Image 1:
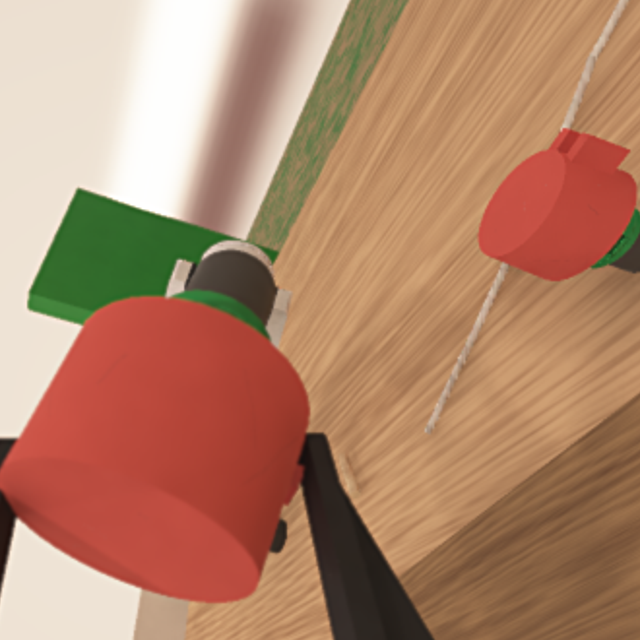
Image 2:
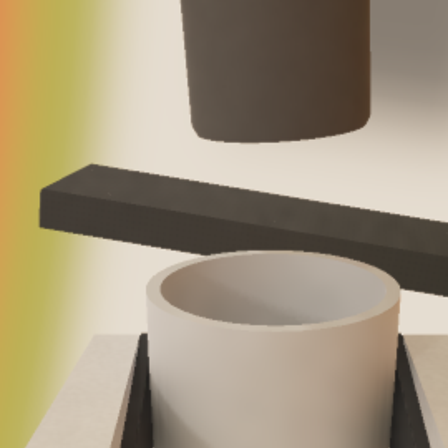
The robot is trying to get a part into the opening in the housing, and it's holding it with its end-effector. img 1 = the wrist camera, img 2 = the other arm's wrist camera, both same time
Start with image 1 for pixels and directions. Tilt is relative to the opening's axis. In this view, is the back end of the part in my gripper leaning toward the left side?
Yes

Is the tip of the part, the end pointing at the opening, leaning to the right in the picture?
Yes

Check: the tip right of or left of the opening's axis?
Right

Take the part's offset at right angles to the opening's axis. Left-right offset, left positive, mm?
-0.7 mm

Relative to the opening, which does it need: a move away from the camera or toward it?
away

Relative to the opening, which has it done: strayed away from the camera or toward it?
toward
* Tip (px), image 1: (235, 285)
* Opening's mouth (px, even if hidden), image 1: (220, 323)
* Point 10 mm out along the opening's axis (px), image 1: (213, 343)
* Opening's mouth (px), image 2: (272, 285)
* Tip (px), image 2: (281, 127)
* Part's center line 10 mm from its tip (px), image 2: (277, 48)
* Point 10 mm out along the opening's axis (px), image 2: (273, 196)
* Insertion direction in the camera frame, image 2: [0.00, 0.90, 0.43]
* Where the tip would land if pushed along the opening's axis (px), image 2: (279, 222)
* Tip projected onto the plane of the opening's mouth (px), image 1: (243, 257)

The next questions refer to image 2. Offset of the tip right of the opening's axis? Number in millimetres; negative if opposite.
0.8
